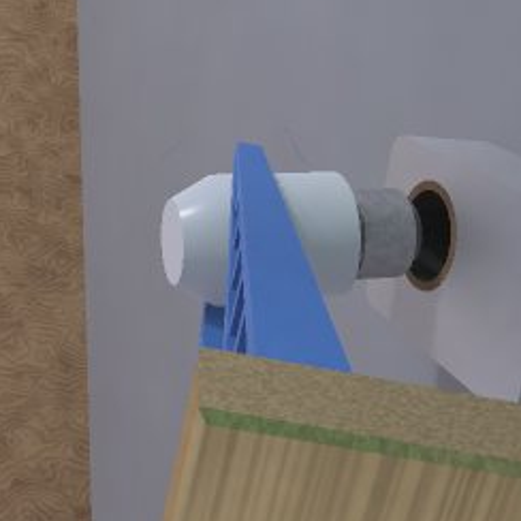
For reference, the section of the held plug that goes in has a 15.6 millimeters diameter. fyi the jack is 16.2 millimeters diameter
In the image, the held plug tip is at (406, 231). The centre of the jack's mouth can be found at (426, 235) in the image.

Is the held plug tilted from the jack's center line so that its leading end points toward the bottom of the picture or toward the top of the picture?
Up
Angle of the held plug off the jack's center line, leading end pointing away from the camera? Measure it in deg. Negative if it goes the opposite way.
-2
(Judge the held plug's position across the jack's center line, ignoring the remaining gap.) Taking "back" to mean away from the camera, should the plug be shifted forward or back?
forward
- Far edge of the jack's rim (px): (403, 234)
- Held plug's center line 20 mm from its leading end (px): (301, 236)
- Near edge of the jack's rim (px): (451, 236)
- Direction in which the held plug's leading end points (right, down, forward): [0.95, -0.03, 0.31]
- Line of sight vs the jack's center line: 59°
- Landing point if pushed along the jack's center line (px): (422, 232)
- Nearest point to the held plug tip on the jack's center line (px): (411, 234)
